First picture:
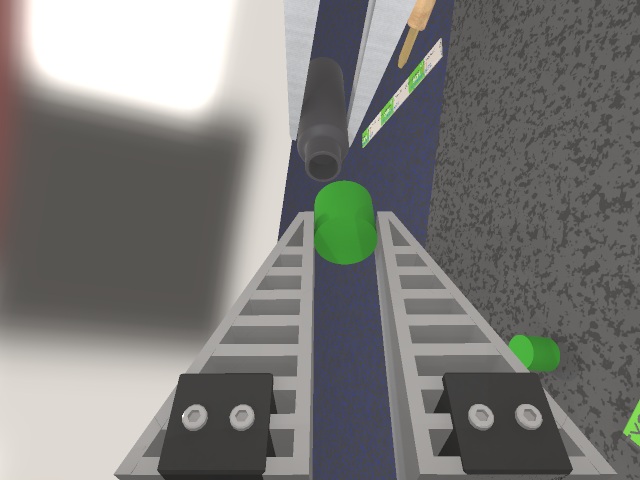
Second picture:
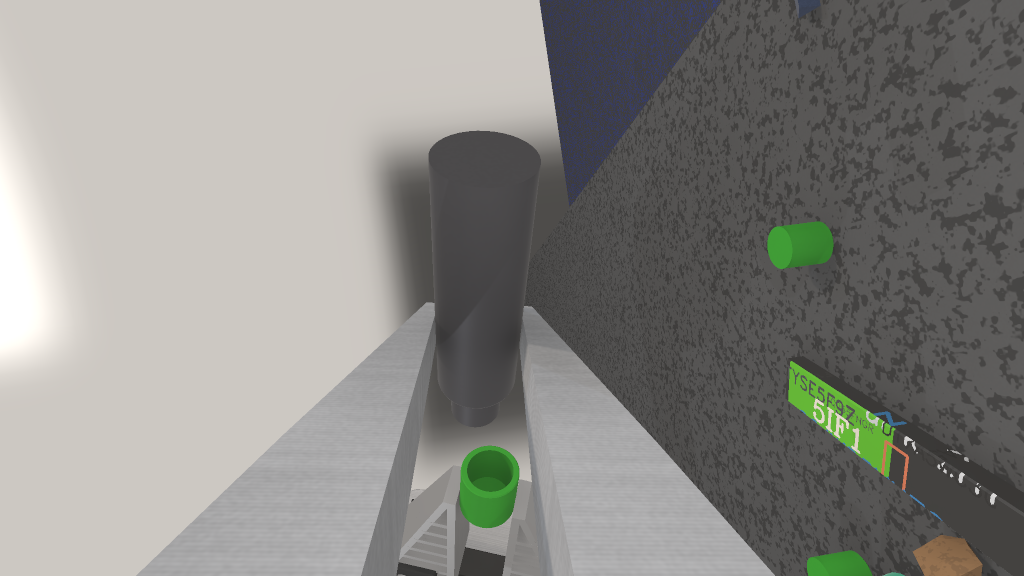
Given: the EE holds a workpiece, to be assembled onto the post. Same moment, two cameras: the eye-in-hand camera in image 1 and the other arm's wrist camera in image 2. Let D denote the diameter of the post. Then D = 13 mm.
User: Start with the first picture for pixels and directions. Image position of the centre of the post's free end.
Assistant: (323, 167)

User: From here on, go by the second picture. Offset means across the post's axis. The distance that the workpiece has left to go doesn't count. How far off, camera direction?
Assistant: 5 mm too close to the camera.

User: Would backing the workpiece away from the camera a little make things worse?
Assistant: No

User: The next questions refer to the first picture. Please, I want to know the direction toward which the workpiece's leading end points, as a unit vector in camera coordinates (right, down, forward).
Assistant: [0.00, -0.64, 0.77]

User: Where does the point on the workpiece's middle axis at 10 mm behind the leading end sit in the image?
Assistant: (344, 224)

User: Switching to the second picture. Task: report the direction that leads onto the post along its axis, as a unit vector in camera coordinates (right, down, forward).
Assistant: [0.07, -0.73, -0.68]

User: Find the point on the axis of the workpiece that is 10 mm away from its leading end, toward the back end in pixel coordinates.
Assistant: (488, 488)

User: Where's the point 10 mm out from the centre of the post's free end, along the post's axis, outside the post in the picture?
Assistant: (474, 427)

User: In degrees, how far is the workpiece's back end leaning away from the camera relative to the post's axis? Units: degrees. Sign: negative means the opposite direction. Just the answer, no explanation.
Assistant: -4

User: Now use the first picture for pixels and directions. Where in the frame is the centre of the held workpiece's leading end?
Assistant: (343, 204)

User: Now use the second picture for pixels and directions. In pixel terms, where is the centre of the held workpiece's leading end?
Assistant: (490, 470)

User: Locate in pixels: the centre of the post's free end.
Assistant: (475, 406)

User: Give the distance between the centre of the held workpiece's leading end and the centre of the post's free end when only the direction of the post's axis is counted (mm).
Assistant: 25

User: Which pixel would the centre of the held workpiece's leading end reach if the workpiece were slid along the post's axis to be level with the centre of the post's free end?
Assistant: (494, 422)

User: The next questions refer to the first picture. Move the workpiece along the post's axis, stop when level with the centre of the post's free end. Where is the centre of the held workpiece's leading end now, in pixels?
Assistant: (340, 158)

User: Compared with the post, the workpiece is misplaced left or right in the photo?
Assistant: Right
